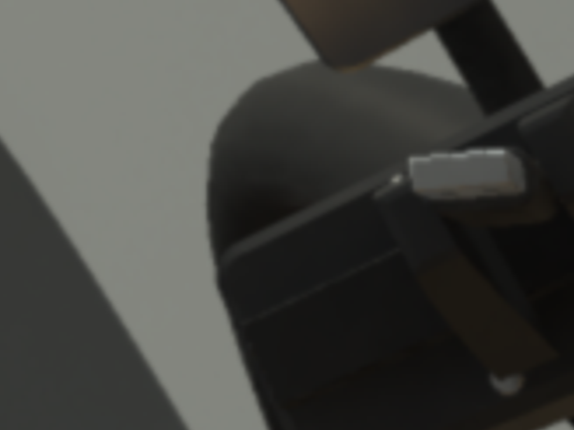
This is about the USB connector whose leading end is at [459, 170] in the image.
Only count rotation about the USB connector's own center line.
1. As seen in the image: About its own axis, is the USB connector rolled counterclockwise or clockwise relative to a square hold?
Clockwise
